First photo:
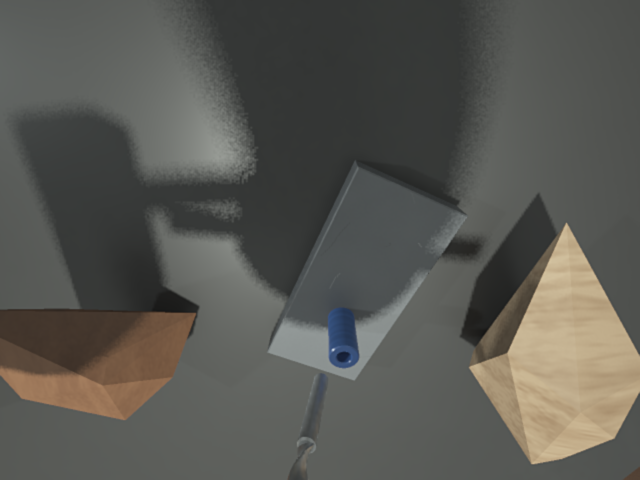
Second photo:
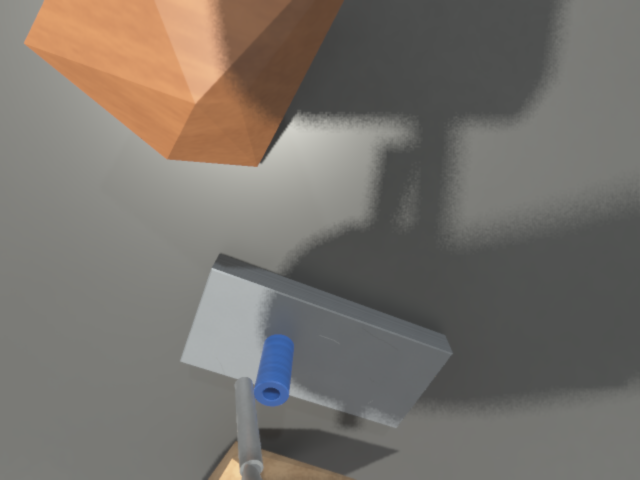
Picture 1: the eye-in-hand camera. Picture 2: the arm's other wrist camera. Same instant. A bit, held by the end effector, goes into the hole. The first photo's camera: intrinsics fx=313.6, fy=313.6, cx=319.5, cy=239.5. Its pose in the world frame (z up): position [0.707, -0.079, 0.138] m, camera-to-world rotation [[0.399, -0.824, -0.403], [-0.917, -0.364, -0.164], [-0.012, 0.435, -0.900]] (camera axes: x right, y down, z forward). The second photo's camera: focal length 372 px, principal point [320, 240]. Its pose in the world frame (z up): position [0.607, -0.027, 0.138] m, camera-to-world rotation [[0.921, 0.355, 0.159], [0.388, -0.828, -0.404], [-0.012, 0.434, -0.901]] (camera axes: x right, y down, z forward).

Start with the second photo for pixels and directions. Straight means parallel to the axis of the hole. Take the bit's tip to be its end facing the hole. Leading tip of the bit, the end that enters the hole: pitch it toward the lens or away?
Toward the lens
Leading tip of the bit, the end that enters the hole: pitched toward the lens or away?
Away
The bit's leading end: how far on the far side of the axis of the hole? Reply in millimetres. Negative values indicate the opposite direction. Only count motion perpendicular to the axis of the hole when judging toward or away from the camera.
-6.4
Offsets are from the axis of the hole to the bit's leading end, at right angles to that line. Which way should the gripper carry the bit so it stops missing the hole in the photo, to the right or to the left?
It should carry it to the right.
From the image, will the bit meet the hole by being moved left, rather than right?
No
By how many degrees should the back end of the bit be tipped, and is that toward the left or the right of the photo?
13°, toward the left.
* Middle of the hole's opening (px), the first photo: [344, 357]
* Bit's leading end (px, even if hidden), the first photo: [321, 378]
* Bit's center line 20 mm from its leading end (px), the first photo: [312, 418]
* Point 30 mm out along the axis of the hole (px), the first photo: [350, 440]
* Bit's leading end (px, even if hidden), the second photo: [243, 383]
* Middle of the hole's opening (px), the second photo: [271, 394]
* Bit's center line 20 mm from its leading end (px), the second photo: [248, 434]
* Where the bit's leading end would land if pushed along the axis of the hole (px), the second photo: [245, 375]
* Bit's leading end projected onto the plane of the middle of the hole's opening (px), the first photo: [321, 372]
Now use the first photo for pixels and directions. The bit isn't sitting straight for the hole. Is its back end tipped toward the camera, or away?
Toward
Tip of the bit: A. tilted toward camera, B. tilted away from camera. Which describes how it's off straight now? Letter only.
B
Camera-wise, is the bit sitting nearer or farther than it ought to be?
farther
